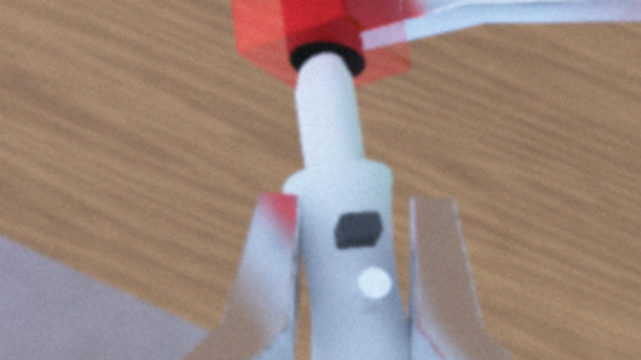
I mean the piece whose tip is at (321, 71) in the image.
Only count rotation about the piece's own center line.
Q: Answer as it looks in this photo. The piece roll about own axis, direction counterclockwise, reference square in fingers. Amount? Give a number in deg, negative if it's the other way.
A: -8.9

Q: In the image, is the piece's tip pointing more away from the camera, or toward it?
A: away
